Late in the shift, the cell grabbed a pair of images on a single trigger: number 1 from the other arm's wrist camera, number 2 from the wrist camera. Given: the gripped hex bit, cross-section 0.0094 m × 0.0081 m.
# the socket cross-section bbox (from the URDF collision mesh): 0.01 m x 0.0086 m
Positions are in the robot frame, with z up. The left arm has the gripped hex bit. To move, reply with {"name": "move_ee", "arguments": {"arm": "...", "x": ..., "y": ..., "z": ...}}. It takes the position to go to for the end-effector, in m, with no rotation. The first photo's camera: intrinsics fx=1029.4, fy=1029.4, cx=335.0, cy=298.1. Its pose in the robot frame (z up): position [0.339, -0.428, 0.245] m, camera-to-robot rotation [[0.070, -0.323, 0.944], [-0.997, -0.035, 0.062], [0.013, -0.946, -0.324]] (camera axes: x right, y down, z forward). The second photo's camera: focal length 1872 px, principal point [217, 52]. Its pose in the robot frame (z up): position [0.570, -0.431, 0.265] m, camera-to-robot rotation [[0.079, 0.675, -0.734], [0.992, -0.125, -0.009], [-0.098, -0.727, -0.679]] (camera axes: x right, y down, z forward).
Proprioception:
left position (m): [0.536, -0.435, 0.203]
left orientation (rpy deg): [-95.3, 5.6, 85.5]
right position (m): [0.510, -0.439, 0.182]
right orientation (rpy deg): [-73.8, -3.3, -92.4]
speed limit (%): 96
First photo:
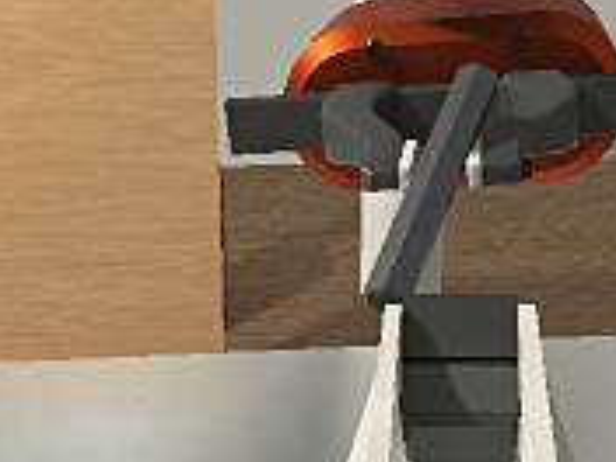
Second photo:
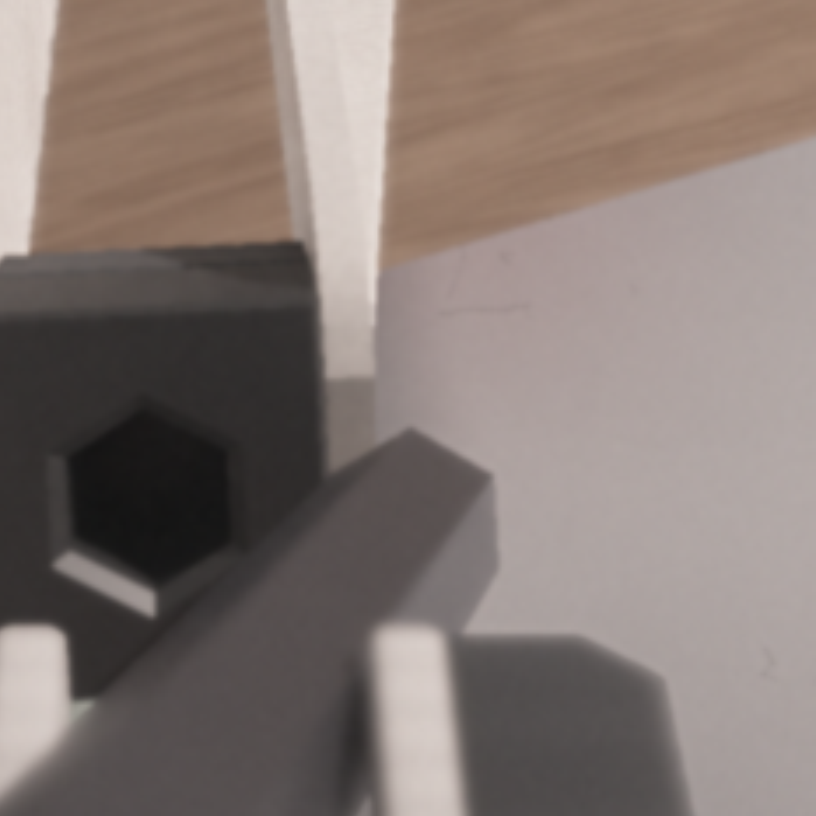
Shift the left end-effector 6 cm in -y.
{"name": "move_ee", "arguments": {"arm": "left", "x": 0.536, "y": -0.495, "z": 0.203}}
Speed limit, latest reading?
96%
